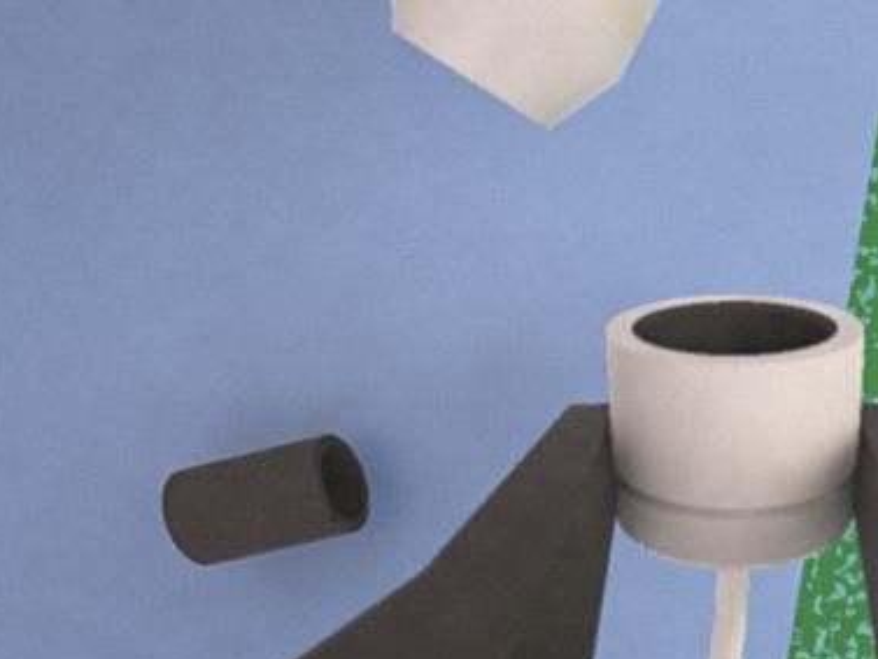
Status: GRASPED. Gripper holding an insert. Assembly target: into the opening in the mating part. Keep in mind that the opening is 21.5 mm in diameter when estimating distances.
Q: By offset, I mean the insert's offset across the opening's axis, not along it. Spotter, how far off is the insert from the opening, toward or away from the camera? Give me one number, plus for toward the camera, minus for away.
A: +12.5 mm
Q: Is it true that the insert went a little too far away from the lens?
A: No
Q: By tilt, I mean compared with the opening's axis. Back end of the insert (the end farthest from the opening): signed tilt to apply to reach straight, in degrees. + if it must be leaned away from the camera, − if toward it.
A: -7°
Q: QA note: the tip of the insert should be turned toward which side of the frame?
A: Right
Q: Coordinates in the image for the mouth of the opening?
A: x=734, y=326
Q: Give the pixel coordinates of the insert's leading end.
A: x=473, y=81
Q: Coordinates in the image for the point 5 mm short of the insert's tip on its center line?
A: x=499, y=26
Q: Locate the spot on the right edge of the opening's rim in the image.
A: x=829, y=323
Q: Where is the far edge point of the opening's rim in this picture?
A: x=725, y=302
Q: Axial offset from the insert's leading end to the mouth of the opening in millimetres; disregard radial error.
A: 25.4 mm
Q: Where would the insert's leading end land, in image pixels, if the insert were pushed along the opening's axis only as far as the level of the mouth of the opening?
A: x=505, y=367
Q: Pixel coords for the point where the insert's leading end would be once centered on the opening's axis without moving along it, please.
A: x=734, y=73
